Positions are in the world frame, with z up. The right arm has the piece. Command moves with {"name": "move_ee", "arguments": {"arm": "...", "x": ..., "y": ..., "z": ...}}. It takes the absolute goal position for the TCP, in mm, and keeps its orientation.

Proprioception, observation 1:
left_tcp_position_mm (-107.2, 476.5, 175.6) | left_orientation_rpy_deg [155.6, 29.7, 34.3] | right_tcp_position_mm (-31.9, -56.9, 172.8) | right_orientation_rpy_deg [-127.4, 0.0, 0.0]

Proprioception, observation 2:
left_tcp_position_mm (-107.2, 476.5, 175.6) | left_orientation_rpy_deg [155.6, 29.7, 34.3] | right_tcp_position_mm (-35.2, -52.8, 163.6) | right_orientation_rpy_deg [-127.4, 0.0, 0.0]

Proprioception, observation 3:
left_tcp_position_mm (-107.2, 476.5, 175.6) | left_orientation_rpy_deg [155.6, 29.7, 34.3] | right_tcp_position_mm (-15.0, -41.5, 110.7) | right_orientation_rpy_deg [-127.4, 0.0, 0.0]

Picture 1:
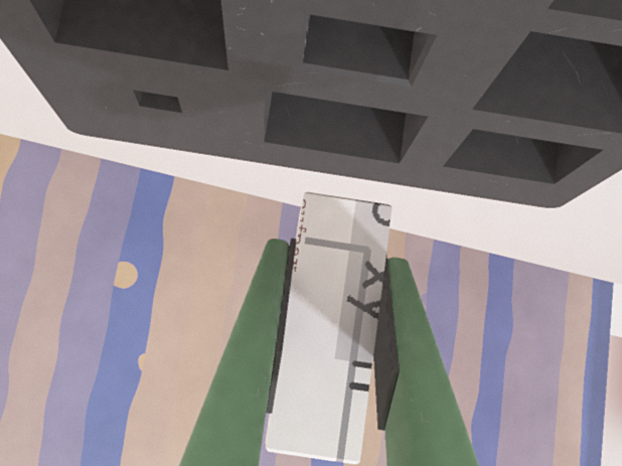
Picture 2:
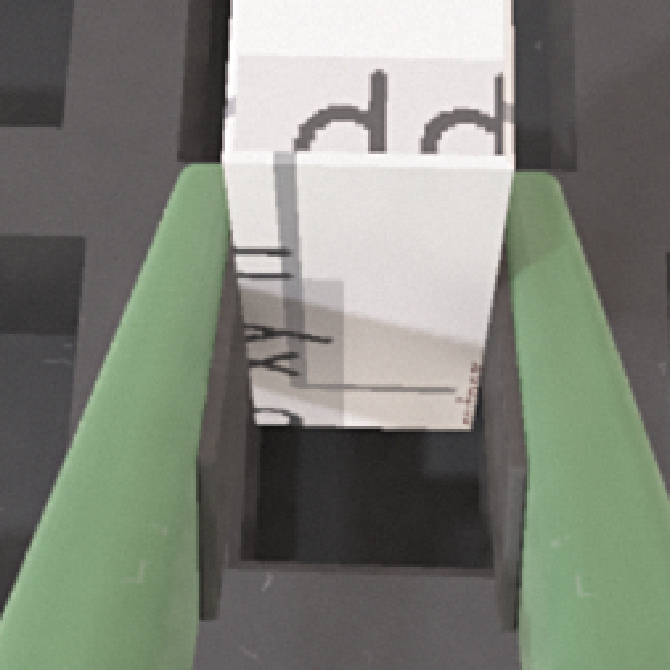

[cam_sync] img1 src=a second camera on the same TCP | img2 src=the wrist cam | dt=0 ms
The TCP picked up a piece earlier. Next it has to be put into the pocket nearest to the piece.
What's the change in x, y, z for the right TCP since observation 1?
(16.9, 15.4, -62.1)

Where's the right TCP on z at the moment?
110.7

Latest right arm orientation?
[-127.4, 0.0, 0.0]

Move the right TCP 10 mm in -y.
{"name": "move_ee", "arguments": {"arm": "right", "x": -15.0, "y": -51.5, "z": 110.7}}

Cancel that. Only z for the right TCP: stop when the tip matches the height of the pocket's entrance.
{"name": "move_ee", "arguments": {"arm": "right", "x": -15.0, "y": -41.5, "z": 74.1}}
